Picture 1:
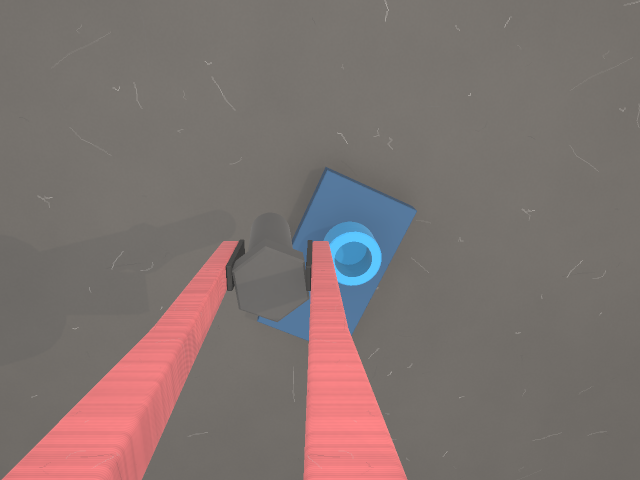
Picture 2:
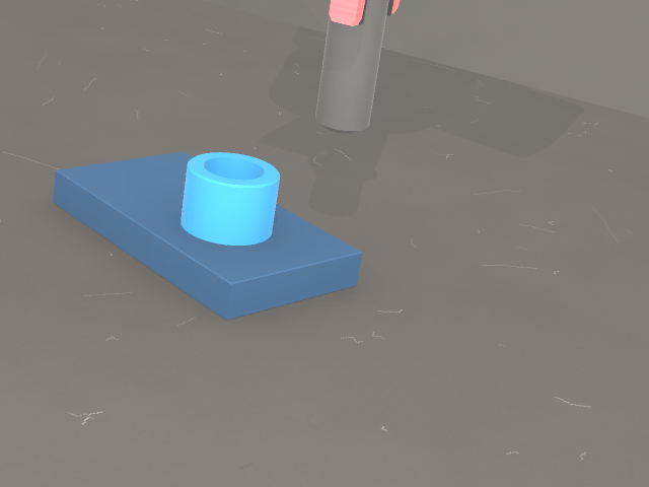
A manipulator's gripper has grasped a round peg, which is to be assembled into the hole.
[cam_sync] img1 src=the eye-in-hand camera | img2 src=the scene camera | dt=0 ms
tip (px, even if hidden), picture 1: (270, 230)
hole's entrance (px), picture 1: (353, 259)
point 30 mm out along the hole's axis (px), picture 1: (366, 297)
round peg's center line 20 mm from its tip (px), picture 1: (270, 251)
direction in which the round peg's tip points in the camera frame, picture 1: [-0.11, -0.30, 0.95]
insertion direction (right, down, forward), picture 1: [-0.05, -0.30, 0.95]
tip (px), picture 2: (341, 125)
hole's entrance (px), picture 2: (234, 168)
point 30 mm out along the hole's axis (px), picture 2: (253, 24)
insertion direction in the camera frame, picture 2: [-0.15, 0.91, 0.39]
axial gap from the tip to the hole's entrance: 6.1 mm
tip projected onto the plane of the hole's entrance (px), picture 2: (337, 151)
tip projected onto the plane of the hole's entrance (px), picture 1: (271, 225)

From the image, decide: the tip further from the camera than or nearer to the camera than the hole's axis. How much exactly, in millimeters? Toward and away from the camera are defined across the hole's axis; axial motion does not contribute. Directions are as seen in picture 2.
20.4 mm further

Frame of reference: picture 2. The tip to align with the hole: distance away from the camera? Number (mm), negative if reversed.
-20.4

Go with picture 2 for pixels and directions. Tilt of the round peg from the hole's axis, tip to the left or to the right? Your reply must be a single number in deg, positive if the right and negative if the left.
1

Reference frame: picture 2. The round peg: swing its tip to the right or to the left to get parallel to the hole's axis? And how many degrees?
1° left

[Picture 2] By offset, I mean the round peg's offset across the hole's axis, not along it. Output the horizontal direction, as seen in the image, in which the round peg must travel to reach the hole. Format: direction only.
left

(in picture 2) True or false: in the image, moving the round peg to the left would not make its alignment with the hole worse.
True
